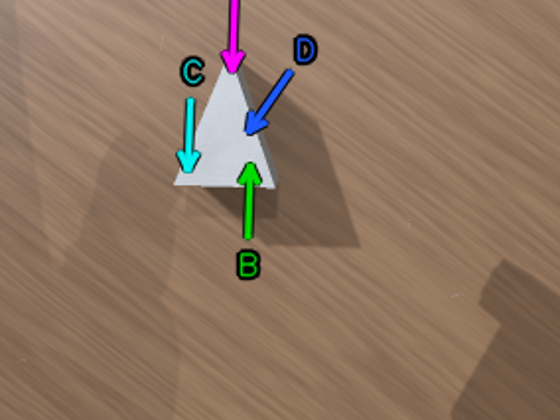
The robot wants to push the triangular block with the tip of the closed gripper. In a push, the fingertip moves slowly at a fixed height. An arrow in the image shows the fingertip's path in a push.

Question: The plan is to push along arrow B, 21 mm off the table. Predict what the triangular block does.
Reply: It slides, and turns counterclockwise by about 25° (seen from above).
